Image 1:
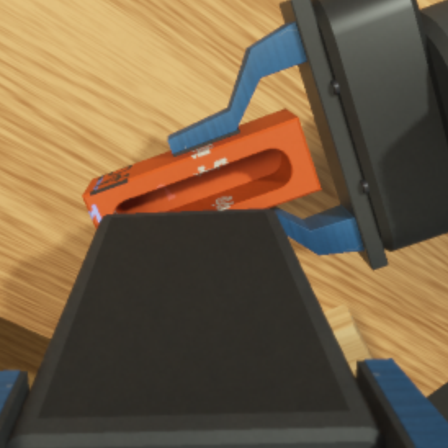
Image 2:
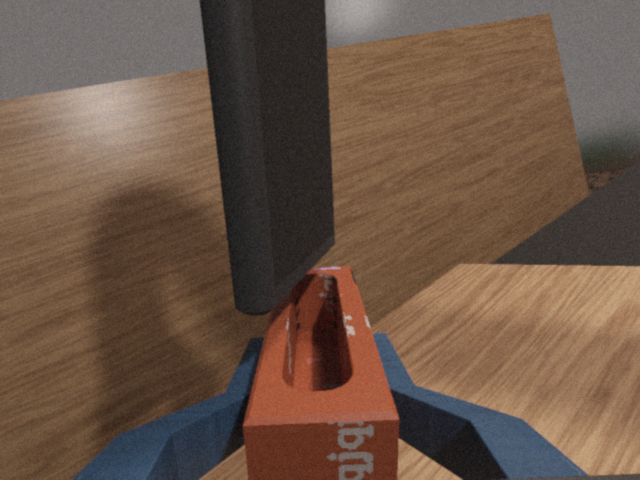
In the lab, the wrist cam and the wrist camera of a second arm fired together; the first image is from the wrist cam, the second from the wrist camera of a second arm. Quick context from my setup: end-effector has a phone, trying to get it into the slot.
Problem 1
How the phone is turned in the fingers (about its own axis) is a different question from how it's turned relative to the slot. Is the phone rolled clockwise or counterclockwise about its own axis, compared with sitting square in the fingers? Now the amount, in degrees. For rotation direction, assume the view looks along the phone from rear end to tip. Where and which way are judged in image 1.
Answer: 0°

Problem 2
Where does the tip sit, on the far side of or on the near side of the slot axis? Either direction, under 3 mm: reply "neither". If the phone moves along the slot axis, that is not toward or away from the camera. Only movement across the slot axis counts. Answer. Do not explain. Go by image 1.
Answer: far side

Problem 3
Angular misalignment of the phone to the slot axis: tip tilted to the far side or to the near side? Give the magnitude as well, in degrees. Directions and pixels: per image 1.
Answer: 1° to the near side

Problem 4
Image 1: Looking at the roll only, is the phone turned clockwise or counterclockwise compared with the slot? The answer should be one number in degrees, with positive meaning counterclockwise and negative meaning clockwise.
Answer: -18

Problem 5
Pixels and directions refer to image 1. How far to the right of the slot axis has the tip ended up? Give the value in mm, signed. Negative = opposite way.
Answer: -5

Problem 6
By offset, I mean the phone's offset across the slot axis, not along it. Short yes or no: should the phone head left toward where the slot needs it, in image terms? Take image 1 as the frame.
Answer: No
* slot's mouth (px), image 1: [201, 194]
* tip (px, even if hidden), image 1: [188, 222]
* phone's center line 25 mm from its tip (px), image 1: [188, 252]
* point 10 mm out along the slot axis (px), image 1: [202, 203]
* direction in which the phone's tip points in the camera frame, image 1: [0.03, -0.30, 0.95]
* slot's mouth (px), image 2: [315, 313]
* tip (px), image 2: [296, 272]
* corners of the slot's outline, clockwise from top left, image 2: [294, 274], [335, 272], [355, 388], [279, 391]
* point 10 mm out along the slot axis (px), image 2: [314, 277]
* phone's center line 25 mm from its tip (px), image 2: [290, 177]
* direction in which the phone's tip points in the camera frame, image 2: [0.05, 0.97, 0.25]
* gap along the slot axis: 9 mm
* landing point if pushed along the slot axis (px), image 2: [298, 303]
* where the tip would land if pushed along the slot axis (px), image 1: [187, 214]

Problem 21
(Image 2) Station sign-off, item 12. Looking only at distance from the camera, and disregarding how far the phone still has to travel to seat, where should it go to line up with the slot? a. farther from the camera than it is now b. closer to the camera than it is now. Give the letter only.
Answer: b

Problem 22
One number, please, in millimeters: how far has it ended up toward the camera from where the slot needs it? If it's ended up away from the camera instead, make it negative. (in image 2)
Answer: -7 mm

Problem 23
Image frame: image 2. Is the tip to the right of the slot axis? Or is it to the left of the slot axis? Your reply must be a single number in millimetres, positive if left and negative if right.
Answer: 4

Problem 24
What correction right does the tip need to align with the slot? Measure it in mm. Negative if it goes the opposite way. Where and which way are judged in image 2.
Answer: 4
